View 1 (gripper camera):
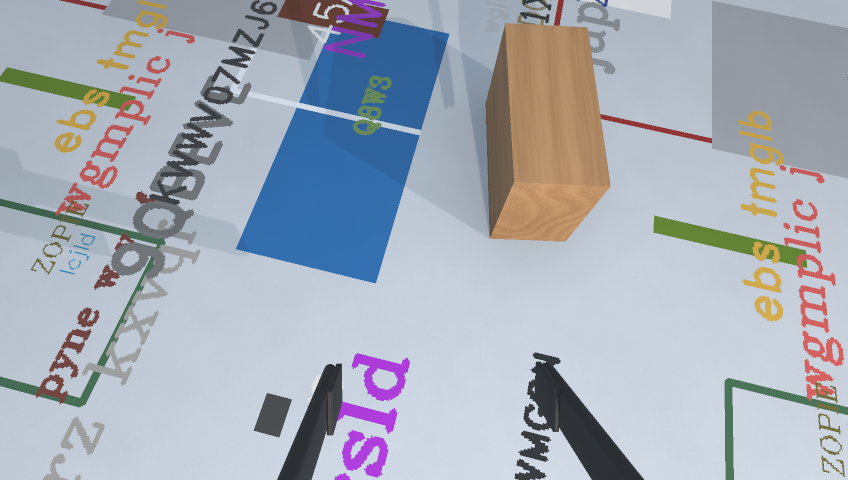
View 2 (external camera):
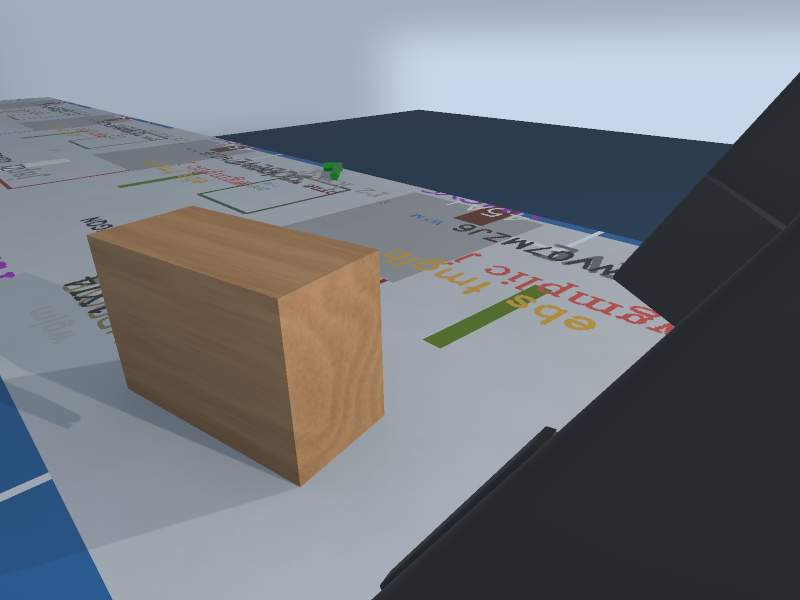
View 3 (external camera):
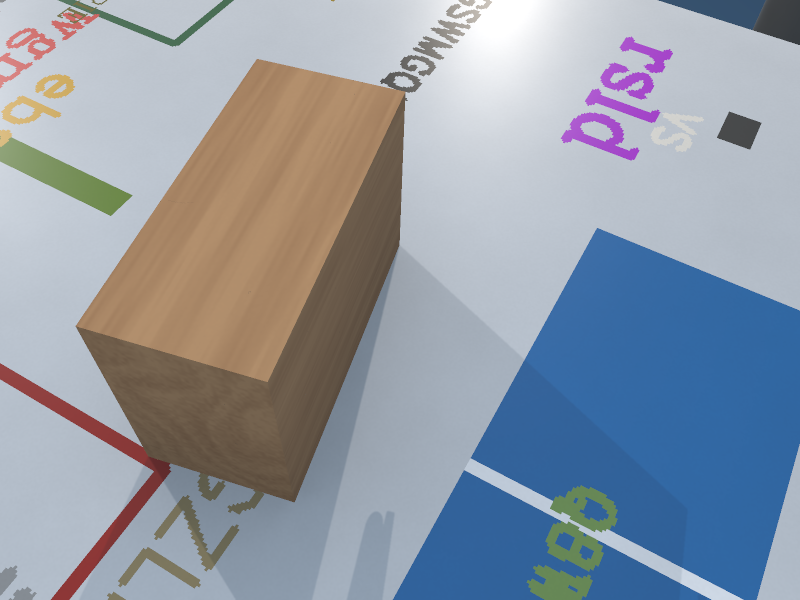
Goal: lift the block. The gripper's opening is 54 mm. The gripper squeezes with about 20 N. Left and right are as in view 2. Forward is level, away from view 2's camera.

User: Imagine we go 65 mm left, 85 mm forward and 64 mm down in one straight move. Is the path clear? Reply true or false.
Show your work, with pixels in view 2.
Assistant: Path of the gripper's tip: [588, 410] to [240, 416]
Height above the table: 75 mm to 10 mm
After 88 mm, a finger hits the block at [344, 345].
Answer: false
